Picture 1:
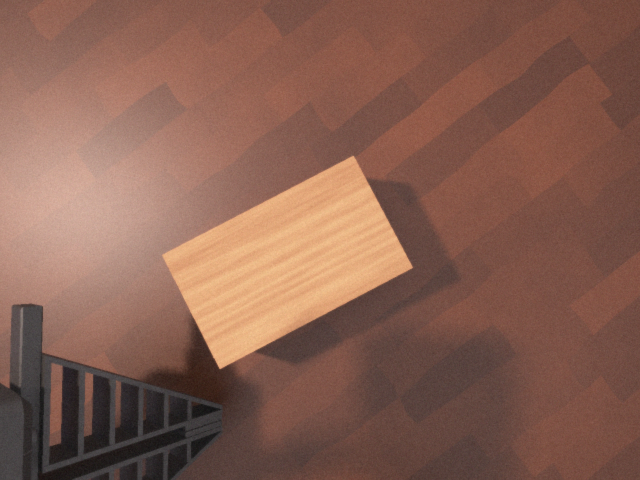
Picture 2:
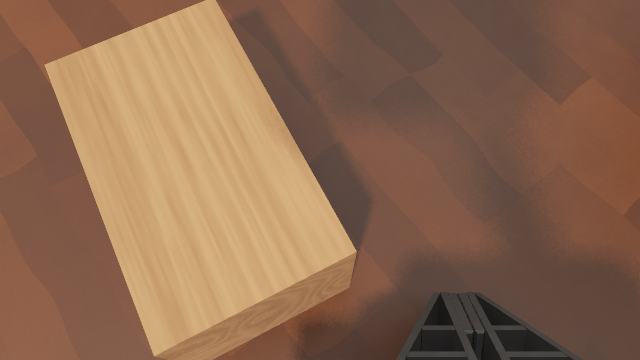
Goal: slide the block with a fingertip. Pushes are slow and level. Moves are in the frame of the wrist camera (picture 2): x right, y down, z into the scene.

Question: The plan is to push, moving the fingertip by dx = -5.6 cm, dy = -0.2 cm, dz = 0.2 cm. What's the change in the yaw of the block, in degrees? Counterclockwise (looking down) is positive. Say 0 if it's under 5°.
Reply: -16

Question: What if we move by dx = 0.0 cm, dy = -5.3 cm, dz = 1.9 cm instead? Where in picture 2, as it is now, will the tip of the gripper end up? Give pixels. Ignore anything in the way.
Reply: (438, 119)

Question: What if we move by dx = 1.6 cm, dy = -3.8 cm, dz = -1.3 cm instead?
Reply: (537, 167)

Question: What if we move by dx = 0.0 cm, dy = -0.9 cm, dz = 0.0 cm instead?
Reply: (454, 280)

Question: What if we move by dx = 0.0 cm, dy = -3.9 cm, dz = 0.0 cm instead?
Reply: (454, 164)
